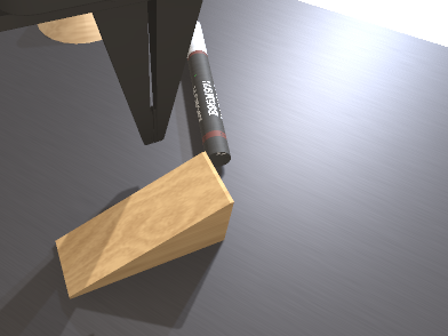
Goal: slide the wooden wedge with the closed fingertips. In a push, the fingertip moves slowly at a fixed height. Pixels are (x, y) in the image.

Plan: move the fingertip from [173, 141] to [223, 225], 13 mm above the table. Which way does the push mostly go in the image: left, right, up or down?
down

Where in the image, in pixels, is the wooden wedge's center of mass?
[161, 221]

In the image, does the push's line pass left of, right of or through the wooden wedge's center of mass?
Right of it

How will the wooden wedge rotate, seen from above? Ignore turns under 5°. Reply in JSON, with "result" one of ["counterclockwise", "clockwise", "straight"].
{"result": "clockwise"}
